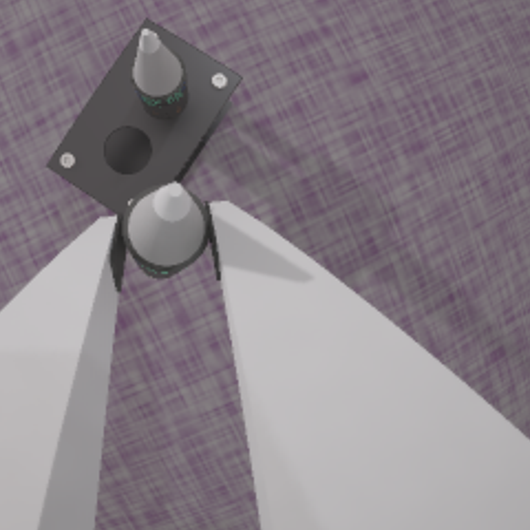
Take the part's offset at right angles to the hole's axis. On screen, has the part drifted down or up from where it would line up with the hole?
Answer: Down
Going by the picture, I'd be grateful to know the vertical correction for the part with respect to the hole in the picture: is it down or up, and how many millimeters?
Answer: Up, 32.4 mm
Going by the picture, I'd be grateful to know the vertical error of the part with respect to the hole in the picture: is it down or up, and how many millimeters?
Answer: Down, 32.4 mm
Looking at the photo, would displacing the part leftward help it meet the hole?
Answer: Yes
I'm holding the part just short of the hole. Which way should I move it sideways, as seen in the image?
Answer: Left.
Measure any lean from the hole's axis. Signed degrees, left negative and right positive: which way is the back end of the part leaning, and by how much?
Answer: +5°
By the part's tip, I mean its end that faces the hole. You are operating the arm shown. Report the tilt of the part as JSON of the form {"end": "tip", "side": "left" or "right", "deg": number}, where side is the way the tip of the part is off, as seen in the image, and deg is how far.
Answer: {"end": "tip", "side": "left", "deg": 5}
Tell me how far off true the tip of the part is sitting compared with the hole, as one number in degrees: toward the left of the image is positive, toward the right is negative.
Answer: 5°
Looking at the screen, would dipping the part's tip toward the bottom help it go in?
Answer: No
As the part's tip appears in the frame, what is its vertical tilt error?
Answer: Tip tilted down
